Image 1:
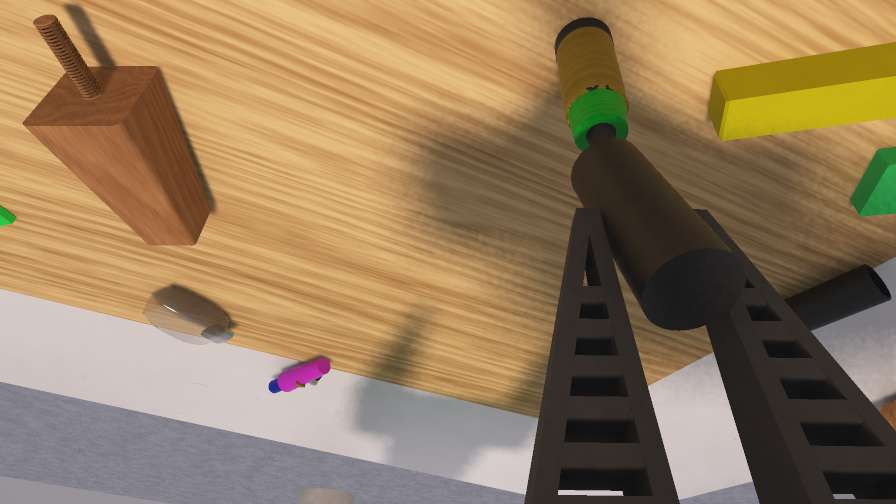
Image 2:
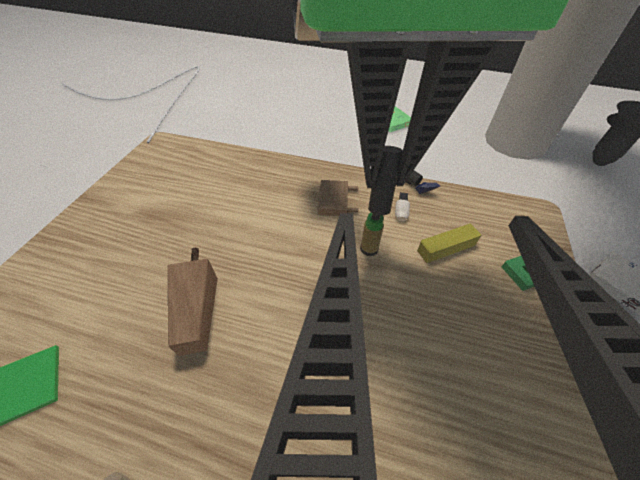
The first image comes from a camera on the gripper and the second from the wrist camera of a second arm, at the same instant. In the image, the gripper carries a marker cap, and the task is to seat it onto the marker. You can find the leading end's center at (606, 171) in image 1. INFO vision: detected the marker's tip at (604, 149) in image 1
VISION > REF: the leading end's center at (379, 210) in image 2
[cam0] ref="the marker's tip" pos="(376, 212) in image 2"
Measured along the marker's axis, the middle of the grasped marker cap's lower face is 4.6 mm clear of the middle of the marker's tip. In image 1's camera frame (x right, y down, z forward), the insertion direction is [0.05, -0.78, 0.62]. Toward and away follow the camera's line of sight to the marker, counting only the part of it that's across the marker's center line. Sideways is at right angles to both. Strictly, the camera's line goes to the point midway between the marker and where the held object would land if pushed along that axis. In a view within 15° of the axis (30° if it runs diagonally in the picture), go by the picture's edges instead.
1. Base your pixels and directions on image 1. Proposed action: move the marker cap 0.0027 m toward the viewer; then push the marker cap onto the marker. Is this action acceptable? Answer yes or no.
No. Swing the marker cap's back end 12° to the left and 15° away from the viewer, pivoting on its leading end. Then make that move, and push it straight on.
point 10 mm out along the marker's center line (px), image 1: (610, 179)
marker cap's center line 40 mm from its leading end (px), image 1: (678, 270)
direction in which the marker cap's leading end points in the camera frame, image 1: [-0.05, -0.55, 0.83]
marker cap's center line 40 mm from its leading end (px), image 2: (388, 157)
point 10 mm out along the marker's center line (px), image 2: (378, 202)
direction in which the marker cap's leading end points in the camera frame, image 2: [-0.06, 0.85, 0.53]
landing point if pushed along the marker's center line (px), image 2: (378, 214)
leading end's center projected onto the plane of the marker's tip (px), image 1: (603, 158)
